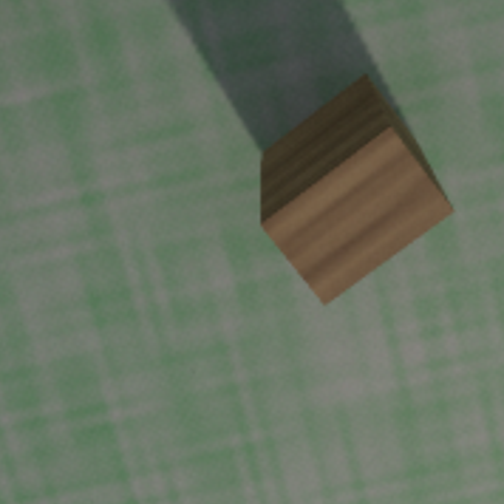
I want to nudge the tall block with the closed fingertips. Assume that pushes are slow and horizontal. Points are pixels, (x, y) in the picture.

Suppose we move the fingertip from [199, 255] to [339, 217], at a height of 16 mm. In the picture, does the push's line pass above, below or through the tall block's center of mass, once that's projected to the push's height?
Below it

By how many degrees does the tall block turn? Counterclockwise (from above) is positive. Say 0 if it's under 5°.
39
